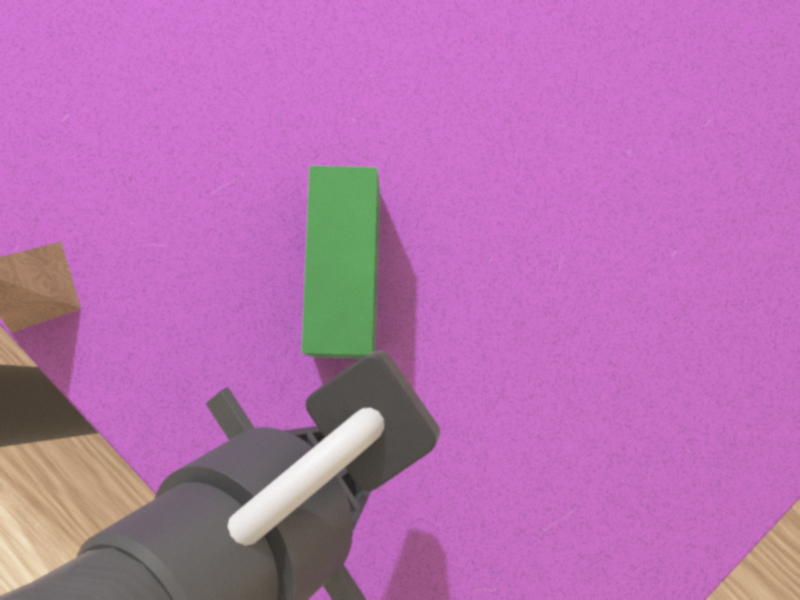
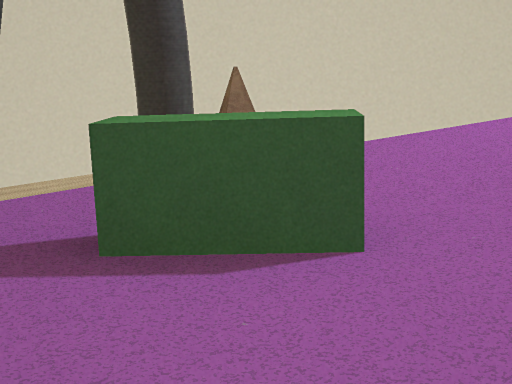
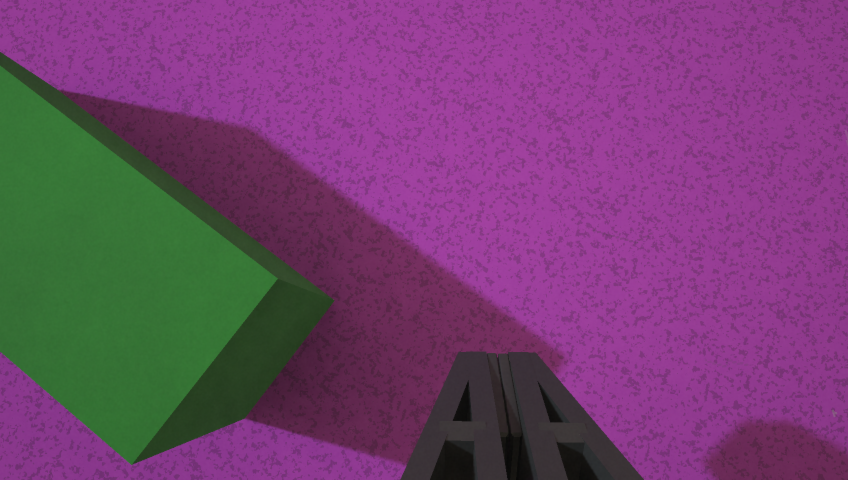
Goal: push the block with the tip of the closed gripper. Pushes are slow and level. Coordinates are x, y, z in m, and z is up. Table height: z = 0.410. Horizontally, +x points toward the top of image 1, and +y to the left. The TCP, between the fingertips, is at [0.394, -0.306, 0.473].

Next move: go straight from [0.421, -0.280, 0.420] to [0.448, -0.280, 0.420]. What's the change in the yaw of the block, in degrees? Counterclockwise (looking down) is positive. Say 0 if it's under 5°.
0
